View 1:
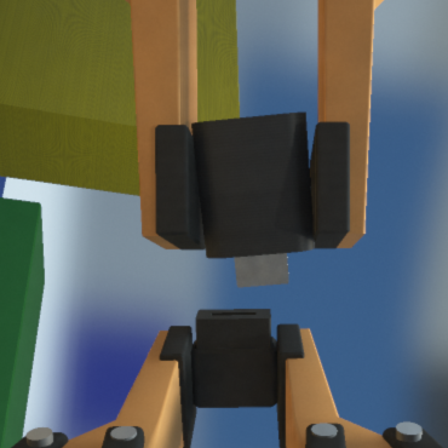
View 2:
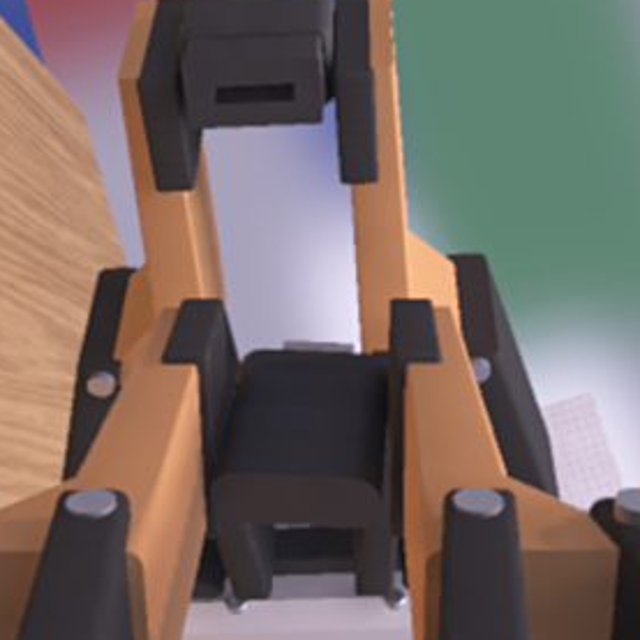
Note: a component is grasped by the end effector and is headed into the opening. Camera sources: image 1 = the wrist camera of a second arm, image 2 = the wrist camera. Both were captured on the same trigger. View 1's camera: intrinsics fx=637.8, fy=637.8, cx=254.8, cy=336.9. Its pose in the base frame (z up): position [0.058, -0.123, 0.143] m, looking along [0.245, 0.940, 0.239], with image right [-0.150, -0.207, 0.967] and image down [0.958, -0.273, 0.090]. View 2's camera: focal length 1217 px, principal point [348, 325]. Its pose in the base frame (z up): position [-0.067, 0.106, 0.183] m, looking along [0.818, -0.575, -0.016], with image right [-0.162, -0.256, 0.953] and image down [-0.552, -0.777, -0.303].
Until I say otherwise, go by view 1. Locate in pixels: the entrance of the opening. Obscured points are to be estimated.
[233, 313]

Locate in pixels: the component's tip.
[263, 284]

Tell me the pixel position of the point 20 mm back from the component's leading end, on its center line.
[254, 184]

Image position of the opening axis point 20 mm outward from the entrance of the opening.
[231, 236]

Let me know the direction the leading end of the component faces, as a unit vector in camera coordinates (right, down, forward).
[0.09, 0.96, 0.28]

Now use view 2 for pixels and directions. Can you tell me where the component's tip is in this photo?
[319, 345]

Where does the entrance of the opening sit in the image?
[253, 94]

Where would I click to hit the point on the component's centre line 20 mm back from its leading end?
[305, 436]

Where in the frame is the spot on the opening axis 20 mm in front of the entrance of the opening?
[243, 163]

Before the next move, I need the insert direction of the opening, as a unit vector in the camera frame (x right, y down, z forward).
[0.00, -0.60, 0.80]

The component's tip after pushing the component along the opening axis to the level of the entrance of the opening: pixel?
[321, 289]

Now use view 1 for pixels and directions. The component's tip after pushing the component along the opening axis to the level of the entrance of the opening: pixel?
[264, 353]

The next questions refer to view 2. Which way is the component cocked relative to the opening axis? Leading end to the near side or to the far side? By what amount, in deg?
1° to the near side

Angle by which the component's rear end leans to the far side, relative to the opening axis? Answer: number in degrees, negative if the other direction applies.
1

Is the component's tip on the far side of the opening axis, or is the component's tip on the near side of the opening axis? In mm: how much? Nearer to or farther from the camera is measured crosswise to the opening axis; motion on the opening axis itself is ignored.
32.5 mm to the far side

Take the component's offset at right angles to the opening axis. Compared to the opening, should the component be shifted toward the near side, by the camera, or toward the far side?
Toward the near side, 32.5 mm.

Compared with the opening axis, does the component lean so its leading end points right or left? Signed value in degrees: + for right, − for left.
4

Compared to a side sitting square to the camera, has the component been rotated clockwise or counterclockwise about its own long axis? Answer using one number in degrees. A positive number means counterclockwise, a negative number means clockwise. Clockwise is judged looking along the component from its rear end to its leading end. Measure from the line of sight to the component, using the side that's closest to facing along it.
8

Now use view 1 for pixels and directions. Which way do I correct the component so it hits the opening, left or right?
left

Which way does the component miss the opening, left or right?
right

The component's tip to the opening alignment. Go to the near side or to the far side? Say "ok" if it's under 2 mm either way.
Far side

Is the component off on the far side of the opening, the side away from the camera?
No

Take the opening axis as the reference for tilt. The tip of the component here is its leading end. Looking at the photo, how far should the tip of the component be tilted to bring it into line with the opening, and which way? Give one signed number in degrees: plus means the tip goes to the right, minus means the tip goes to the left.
-4°

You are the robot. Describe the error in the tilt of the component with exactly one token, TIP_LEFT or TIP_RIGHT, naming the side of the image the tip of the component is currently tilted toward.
TIP_RIGHT
